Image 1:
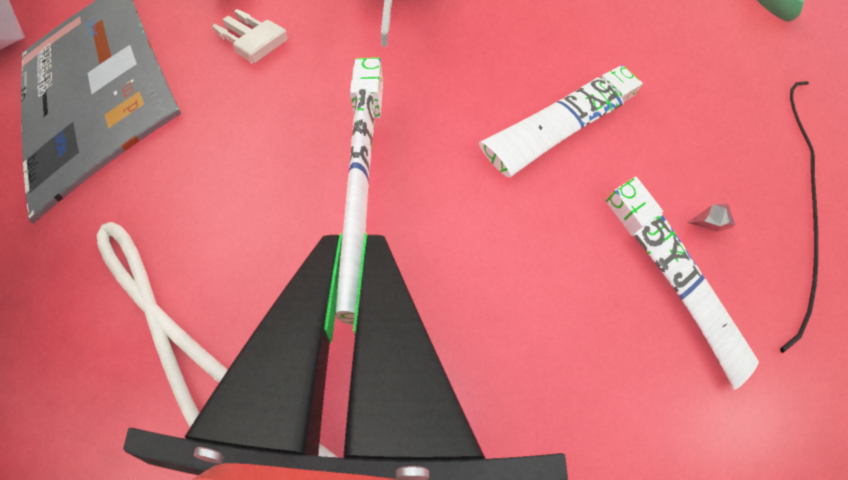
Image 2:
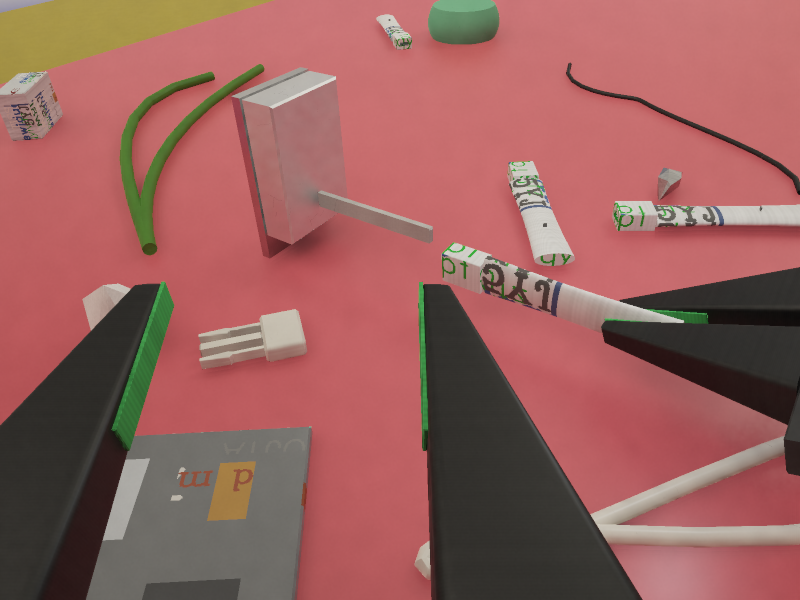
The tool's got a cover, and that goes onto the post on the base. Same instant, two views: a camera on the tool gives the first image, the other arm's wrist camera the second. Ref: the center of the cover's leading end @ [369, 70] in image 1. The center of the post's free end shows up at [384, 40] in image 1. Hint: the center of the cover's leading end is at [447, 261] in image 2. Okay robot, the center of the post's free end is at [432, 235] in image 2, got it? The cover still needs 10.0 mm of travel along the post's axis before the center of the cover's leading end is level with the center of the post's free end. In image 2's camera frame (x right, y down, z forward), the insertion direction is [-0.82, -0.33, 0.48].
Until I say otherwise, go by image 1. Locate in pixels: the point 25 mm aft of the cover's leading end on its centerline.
[363, 125]
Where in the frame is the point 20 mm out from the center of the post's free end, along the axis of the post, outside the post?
[380, 79]
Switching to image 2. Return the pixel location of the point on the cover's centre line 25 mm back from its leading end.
[506, 281]
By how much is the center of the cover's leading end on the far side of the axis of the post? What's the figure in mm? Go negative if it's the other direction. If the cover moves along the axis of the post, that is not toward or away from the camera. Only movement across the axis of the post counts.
-0.2
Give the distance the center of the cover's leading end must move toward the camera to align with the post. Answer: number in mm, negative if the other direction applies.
-0.2
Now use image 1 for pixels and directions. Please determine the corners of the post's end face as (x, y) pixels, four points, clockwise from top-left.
[382, 34], [386, 34], [386, 46], [382, 46]
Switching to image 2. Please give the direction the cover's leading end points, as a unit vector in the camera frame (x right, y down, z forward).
[-0.82, -0.33, 0.48]
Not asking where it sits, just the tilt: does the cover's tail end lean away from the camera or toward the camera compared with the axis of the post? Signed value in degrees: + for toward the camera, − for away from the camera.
0.0
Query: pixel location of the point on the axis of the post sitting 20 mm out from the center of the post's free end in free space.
[477, 250]
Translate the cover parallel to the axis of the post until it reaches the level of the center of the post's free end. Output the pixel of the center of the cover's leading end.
[425, 253]
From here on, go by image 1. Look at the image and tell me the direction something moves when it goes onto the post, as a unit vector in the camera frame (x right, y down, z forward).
[0.00, -0.92, 0.39]
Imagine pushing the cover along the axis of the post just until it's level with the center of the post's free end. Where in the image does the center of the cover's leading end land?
[371, 52]
